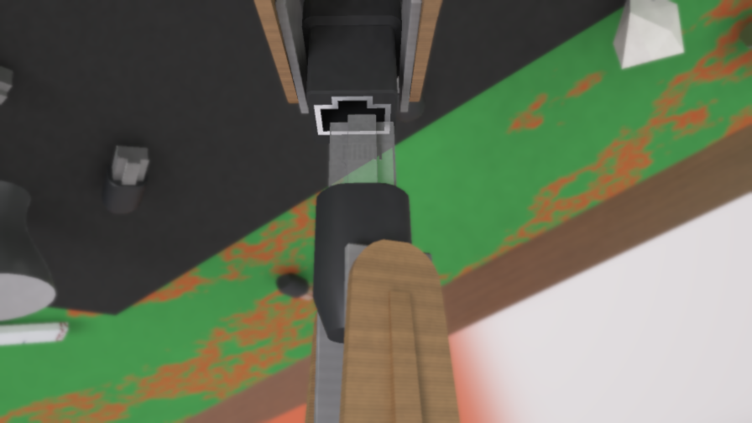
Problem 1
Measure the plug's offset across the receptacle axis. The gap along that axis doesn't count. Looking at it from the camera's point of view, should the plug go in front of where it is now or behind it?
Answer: front
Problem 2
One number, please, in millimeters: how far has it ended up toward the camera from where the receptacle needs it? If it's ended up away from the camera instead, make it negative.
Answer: -1 mm
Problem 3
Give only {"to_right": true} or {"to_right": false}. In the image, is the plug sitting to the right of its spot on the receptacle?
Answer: {"to_right": true}
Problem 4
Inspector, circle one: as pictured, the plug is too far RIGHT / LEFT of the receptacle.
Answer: Right
